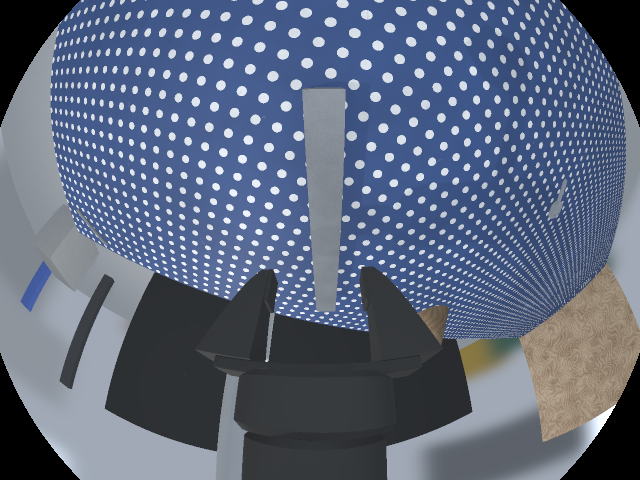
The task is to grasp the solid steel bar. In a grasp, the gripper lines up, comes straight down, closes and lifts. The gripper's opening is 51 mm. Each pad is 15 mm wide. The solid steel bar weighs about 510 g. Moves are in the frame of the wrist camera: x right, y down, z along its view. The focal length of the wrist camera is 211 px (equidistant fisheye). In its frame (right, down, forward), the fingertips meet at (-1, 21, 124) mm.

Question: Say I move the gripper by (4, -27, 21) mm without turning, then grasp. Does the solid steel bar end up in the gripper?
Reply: Yes

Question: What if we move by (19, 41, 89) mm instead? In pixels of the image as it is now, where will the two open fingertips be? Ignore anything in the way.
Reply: (312, 300) and (361, 298)

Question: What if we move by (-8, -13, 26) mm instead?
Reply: (272, 252) and (342, 250)
